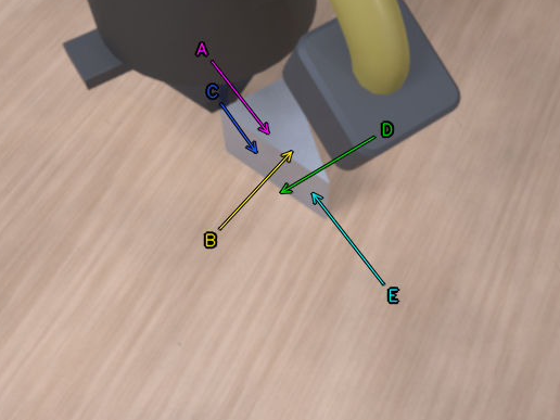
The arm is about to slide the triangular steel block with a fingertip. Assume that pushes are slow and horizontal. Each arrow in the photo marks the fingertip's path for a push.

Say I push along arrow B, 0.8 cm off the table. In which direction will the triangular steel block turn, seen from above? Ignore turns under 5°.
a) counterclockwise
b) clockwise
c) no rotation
a
